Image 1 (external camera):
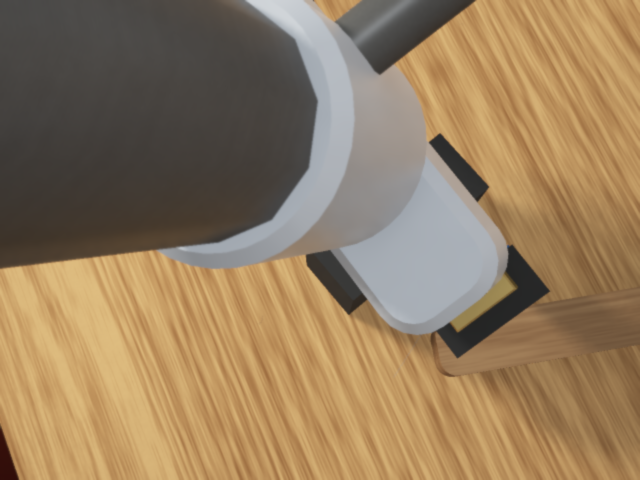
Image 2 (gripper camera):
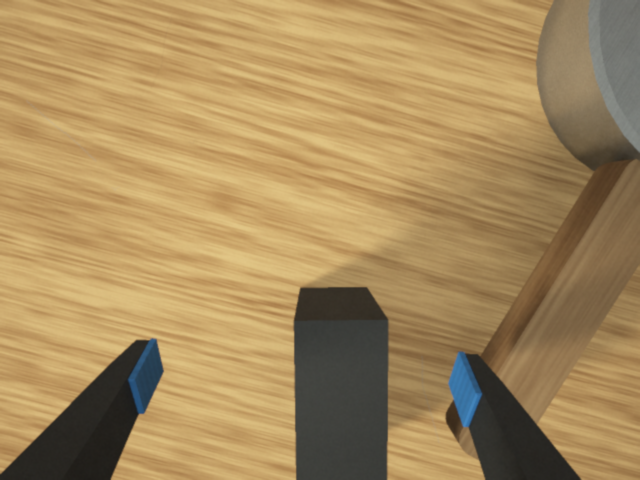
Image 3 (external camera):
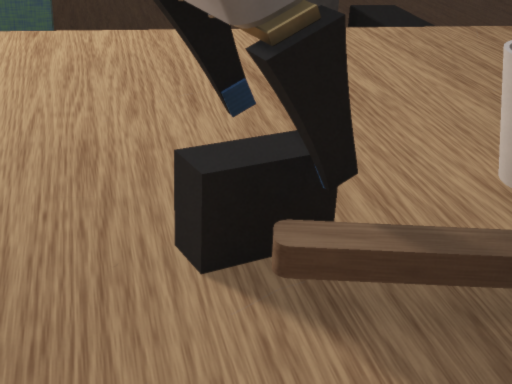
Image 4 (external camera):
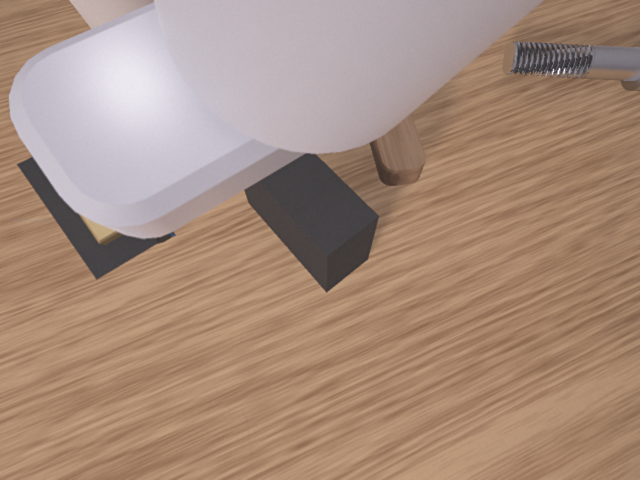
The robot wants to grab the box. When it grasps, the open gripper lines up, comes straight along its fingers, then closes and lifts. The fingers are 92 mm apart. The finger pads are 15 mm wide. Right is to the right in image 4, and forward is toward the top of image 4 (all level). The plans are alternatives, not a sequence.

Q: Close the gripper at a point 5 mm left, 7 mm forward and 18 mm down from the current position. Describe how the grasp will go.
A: It's held firmly, and lifts cleanly.

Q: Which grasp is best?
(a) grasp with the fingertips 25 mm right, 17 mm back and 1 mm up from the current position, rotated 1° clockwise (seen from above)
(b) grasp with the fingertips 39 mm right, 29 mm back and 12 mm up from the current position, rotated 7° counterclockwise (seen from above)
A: (a)

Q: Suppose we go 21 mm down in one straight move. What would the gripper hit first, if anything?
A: Nothing

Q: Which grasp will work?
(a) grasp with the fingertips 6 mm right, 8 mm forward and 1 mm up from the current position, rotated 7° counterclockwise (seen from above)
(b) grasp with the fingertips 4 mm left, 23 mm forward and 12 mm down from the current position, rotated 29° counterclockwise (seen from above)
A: (a)

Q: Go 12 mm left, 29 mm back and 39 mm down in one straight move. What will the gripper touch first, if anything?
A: The box

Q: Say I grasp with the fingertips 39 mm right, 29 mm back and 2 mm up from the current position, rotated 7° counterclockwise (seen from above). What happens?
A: It's held firmly, and lifts cleanly.
